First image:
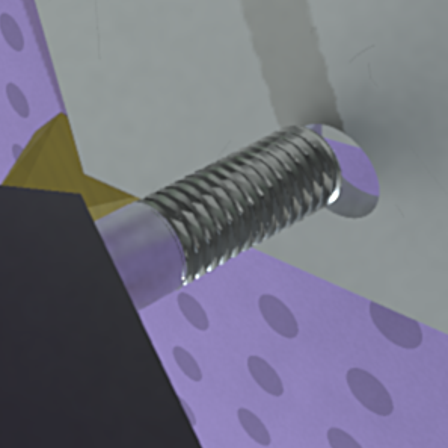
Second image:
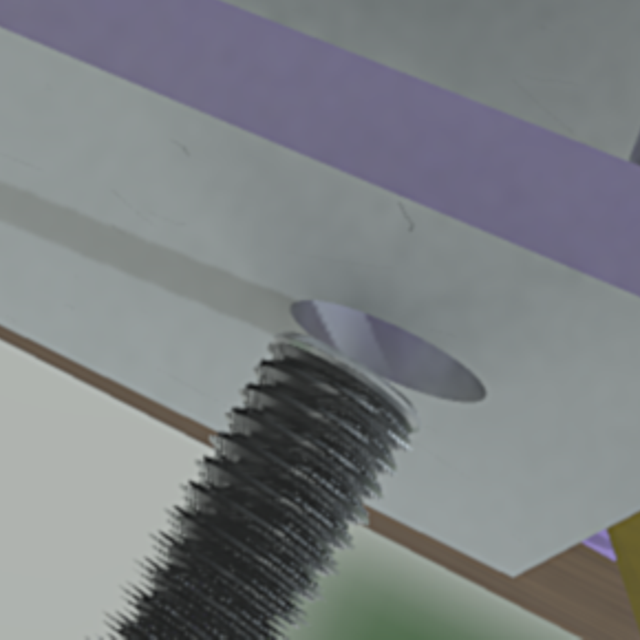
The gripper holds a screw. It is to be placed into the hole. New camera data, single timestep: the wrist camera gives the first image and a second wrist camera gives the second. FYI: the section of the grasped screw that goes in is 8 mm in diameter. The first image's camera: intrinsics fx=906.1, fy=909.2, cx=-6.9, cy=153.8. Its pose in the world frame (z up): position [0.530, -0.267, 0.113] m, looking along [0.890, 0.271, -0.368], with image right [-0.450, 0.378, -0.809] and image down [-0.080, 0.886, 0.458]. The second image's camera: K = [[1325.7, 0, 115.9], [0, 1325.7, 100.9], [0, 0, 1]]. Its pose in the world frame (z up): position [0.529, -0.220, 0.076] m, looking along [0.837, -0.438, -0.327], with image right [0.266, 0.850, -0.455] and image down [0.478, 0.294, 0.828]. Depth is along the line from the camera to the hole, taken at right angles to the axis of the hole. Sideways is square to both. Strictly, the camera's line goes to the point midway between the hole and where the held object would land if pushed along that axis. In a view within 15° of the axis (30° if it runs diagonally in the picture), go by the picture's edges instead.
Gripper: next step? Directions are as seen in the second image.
Swing the screw's rear end 6.6 deg right, pivoting on its leading end. Shift the screw 1.0 mm right and 1.4 mm towards the camera. Then guide it straight in.
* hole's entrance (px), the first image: [333, 171]
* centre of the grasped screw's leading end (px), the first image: [308, 164]
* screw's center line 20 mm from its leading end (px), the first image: [135, 255]
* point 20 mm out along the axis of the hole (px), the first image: [167, 287]
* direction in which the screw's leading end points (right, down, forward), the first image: [0.84, -0.36, 0.42]
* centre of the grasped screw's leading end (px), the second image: [348, 377]
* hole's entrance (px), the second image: [385, 352]
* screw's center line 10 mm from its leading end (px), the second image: [234, 568]
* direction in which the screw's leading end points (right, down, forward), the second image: [0.55, -0.78, 0.30]
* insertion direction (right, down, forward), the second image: [0.46, -0.83, 0.33]
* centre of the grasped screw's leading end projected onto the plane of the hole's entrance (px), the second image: [361, 349]
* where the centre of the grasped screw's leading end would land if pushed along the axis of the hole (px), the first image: [319, 157]

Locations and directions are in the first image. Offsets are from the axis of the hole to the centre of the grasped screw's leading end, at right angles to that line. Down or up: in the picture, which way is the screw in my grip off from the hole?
up

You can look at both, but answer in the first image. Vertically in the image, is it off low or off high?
High
